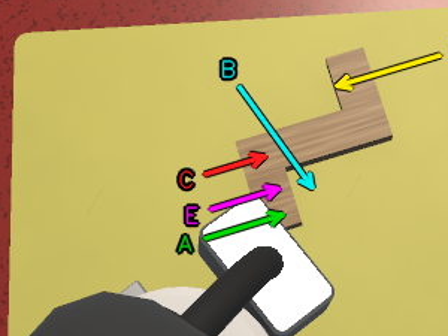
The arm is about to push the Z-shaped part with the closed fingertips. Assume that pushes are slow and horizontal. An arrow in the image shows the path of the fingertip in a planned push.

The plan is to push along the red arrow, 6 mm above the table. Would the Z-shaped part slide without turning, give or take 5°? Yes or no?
Yes

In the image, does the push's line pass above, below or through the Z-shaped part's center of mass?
Through it

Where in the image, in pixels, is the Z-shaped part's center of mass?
(314, 140)

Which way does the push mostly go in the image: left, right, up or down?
right
